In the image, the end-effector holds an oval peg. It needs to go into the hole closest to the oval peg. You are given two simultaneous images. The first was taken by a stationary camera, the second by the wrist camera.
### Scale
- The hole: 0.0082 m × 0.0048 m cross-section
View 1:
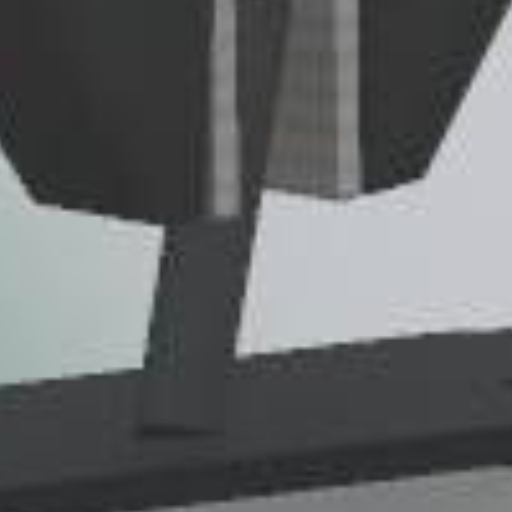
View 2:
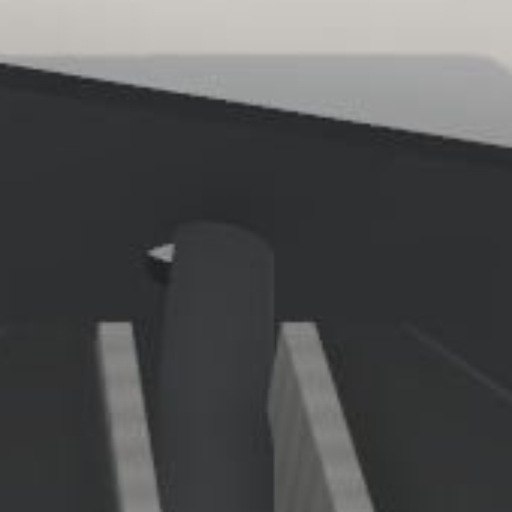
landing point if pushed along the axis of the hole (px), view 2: x=222, y=236
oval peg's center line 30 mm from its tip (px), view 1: x=240, y=47
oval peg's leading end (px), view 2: x=224, y=243

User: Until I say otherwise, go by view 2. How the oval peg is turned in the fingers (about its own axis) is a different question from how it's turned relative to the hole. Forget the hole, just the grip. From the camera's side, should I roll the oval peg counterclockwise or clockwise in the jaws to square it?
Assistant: counterclockwise

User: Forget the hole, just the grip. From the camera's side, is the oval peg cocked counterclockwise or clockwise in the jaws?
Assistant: clockwise

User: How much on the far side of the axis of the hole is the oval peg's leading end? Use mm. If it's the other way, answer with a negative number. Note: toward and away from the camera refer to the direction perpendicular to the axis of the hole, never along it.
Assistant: -2.5

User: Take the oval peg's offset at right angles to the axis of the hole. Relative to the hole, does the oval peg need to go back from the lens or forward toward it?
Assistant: Back from the lens, 2.5 mm.

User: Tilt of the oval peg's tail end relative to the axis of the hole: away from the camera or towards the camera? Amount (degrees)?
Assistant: towards, 5°

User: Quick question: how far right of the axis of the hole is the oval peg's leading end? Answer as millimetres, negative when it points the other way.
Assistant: 2.7

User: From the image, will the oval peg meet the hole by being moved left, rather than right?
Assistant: Yes
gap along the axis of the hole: 0.8 mm
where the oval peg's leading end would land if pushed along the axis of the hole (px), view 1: x=178, y=439
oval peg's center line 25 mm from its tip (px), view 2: x=211, y=493
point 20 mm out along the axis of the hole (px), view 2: x=238, y=470
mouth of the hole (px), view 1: x=176, y=431
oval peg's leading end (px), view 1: x=177, y=429

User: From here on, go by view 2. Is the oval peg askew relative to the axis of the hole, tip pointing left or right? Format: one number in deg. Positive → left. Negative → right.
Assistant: -10

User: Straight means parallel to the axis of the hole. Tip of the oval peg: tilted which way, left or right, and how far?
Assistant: 10° to the right
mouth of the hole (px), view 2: x=193, y=268

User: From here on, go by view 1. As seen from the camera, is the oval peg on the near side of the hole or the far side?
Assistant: near

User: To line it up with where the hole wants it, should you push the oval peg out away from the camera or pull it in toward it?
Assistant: Push out
